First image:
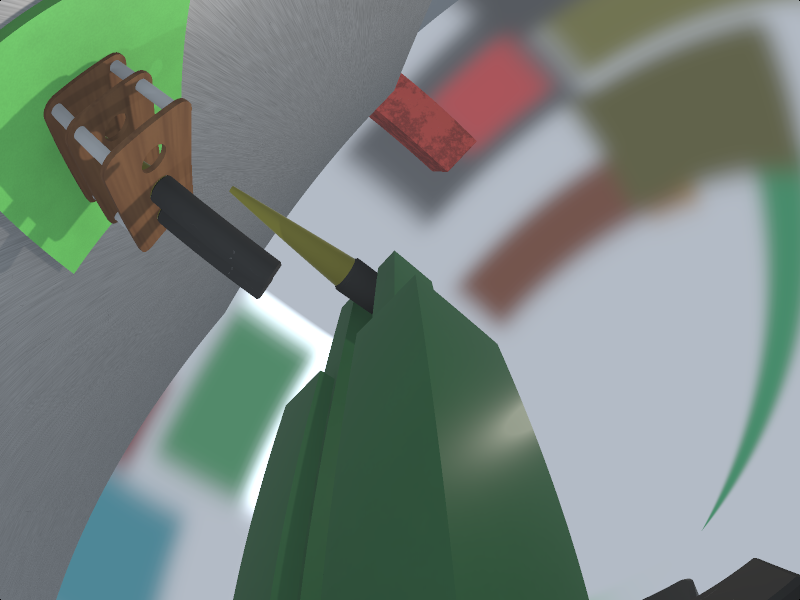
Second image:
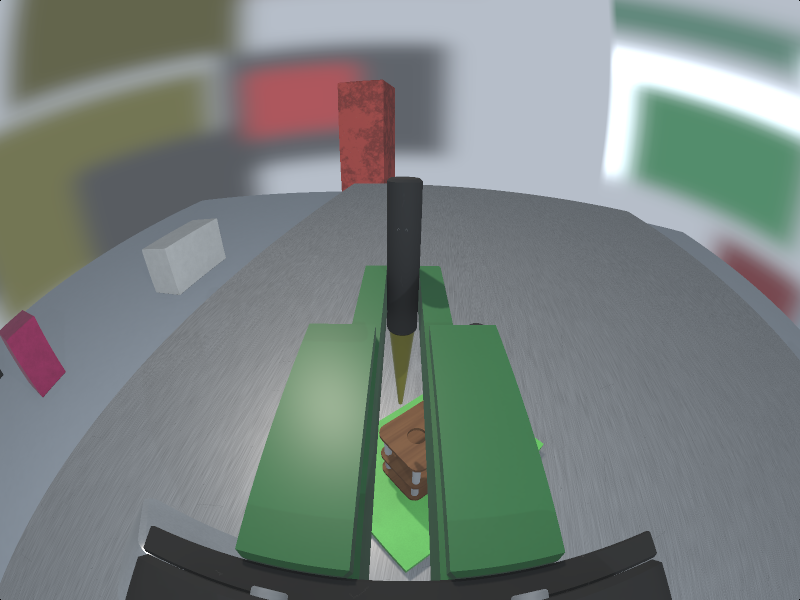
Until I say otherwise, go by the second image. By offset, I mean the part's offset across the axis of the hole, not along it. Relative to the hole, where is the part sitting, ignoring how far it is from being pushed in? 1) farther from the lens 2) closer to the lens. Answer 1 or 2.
2

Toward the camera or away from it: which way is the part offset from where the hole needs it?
Toward

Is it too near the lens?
Yes

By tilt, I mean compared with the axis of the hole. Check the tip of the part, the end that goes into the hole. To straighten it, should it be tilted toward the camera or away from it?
Away from it

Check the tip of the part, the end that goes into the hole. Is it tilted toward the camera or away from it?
Toward the camera

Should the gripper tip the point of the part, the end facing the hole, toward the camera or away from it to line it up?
Away from it

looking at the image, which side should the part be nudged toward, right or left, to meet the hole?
right

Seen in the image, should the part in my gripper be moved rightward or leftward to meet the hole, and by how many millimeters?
Rightward, 9.9 mm

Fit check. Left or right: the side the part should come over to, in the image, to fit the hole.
Right
